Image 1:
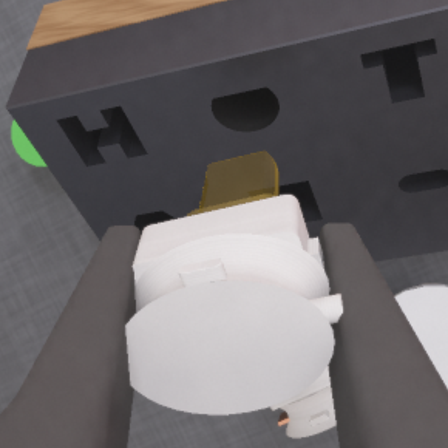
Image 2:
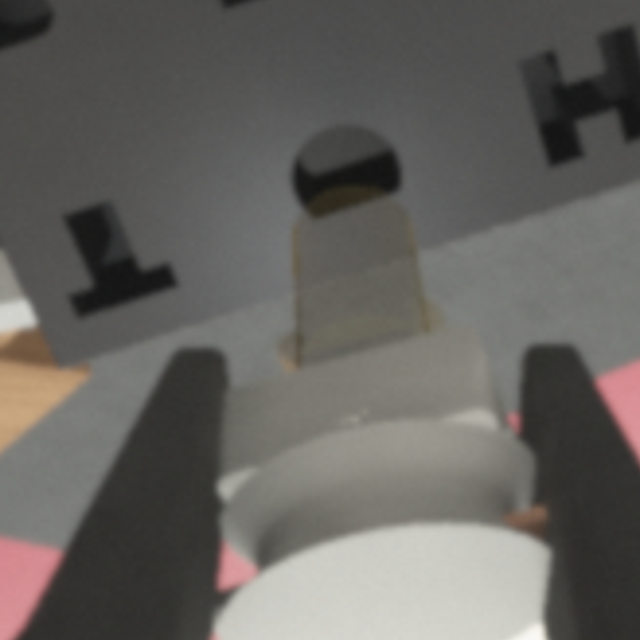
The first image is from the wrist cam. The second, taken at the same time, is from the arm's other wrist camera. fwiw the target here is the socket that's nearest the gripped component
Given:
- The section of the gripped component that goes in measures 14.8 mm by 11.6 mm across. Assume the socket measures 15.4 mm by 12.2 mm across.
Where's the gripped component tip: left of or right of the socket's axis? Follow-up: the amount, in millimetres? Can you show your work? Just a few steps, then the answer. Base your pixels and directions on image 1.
Tip at (242, 173), socket at (245, 107)
Gap along the axis ≈ 20.1 mm
Pushed straight in, it lands at (245, 108)
Its miss has a component of 0.3 px right
Scale that way ≈ 4.44 px/mm
Offset = 0.3 / 4.44 = 0.1 mm
Final answer: Right, 0.1 mm
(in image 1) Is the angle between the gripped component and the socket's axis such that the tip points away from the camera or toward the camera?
Away
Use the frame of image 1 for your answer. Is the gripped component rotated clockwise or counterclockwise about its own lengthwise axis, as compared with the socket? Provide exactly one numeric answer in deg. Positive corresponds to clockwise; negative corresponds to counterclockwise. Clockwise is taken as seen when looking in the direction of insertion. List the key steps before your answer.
Across its tip, its midline runs from (210, 181) to (275, 166)
Matched to the socket, that would run from (210, 181) to (275, 166)
So it's rolled about 0°
Final answer: 0
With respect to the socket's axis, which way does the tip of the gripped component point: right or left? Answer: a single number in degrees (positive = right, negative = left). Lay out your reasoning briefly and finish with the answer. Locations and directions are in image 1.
Tip at (242, 173)
50 mm back along its center line: (224, 344)
If it were straight, that would be at (233, 413)
The difference has a component of 11.0 px left
At about 6.73 px/mm, that's 11.0 / 6.73 = 1.6 mm
Its back end leans asin(1.6 / 50) = 2° that way, so its tip points right
Final answer: 2
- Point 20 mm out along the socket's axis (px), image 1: (242, 173)
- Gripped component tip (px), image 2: (352, 231)
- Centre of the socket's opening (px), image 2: (346, 177)
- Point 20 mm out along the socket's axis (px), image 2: (352, 233)
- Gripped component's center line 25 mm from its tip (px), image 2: (368, 386)
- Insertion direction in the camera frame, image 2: [-0.06, -0.32, 0.94]
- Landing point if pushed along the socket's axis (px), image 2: (346, 176)
